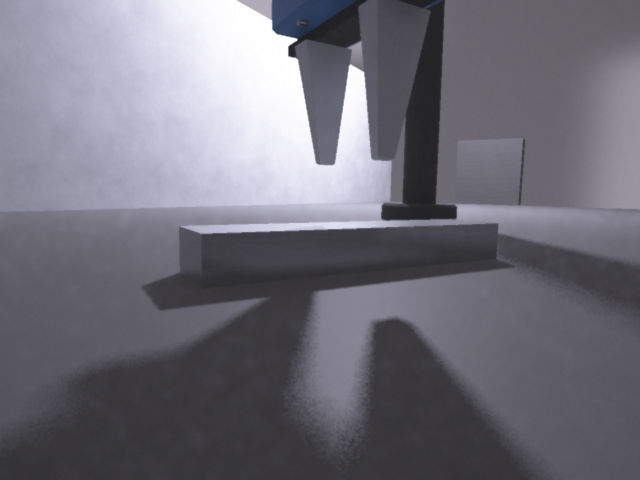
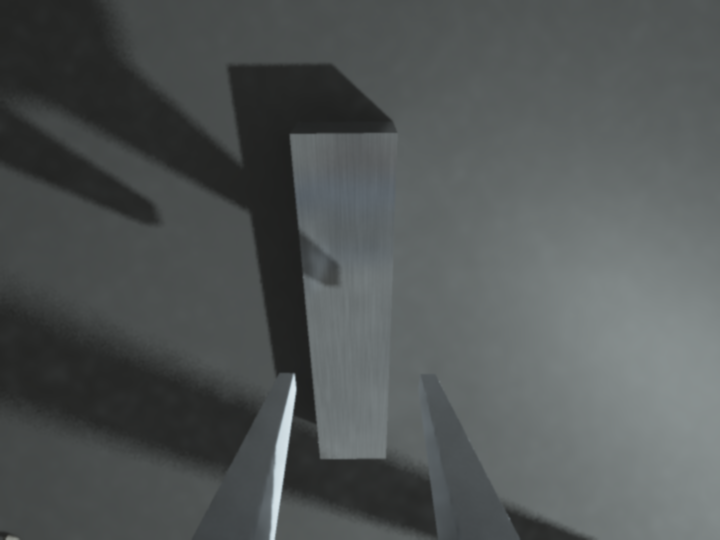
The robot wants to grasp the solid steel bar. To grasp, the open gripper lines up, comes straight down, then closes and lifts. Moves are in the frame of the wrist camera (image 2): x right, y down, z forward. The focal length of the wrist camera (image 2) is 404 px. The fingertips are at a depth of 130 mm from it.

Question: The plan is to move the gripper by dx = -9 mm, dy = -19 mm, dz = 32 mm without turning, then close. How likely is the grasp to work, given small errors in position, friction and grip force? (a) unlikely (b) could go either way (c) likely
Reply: b
